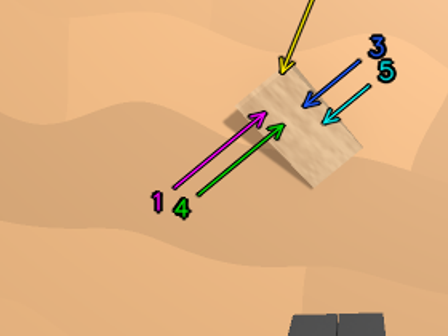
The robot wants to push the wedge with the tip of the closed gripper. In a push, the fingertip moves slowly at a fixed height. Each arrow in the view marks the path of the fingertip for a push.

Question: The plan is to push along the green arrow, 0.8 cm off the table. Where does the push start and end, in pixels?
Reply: From (198, 194) to (282, 125)

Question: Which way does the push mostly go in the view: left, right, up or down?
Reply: right

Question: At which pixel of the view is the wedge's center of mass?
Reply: (293, 115)

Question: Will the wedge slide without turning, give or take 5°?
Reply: Yes
